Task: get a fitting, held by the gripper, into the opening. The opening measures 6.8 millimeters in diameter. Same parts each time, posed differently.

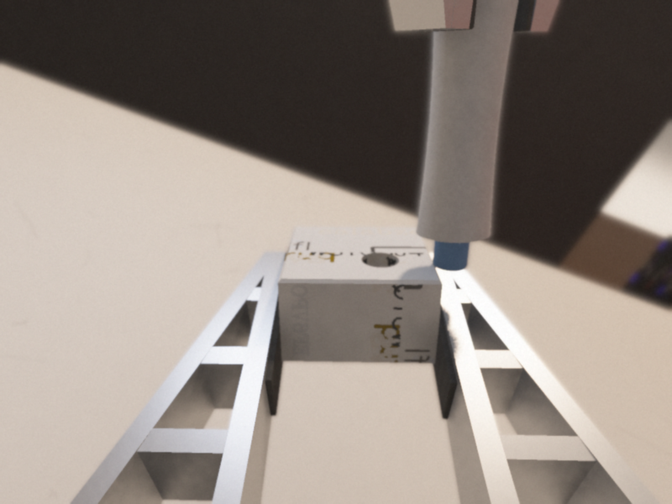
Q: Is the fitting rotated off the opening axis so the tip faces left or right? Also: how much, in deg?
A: 0 deg

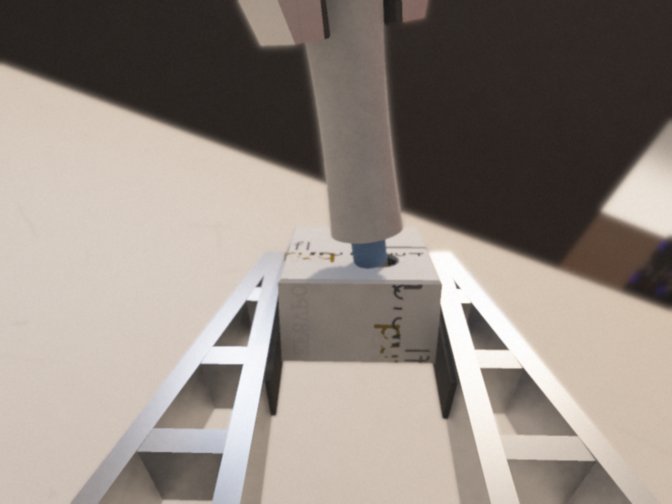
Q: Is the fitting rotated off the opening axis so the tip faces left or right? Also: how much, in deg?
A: Right, 7 deg
